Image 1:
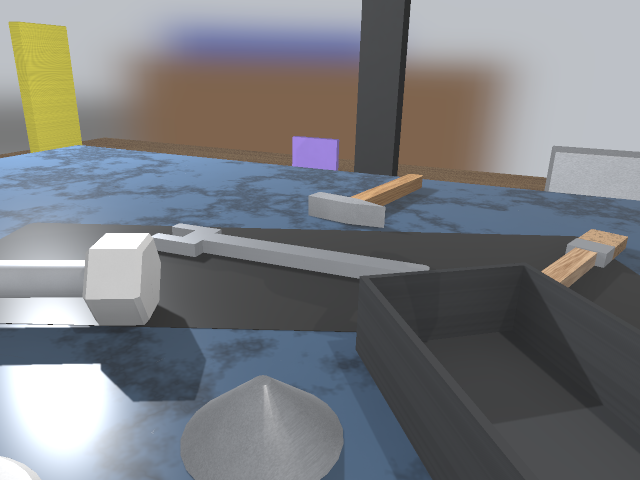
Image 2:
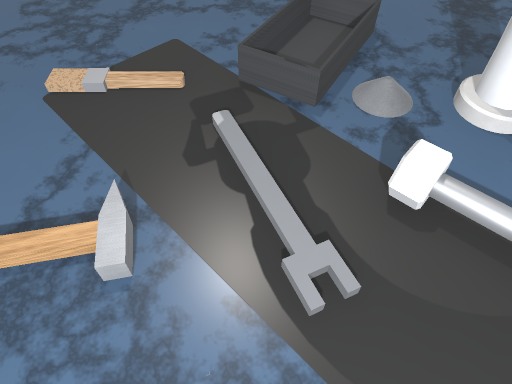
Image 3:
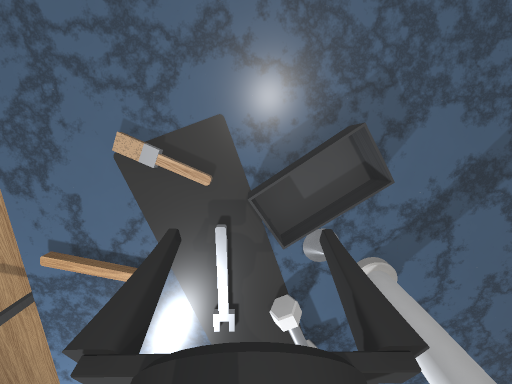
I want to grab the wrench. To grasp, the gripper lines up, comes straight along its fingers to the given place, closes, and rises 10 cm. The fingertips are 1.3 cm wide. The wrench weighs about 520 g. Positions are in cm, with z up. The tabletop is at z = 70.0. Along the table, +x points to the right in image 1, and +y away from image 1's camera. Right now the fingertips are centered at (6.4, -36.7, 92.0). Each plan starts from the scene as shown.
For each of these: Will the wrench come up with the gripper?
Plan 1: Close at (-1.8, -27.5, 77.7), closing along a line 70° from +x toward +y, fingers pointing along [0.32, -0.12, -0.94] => No
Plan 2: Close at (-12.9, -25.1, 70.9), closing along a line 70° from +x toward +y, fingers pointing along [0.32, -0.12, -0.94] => Yes
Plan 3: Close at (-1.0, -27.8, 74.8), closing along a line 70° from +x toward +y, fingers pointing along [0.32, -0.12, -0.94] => No
